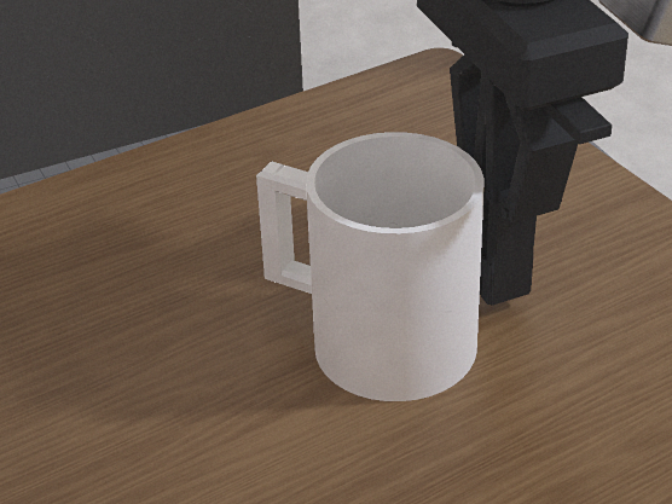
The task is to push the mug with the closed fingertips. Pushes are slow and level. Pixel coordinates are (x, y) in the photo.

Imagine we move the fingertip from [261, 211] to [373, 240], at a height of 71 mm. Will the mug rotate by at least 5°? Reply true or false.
true
